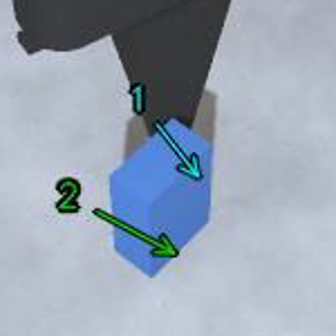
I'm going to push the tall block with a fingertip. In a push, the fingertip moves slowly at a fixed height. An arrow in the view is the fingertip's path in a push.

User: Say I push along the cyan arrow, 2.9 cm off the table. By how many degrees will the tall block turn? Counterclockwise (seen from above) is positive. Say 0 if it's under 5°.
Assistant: -43
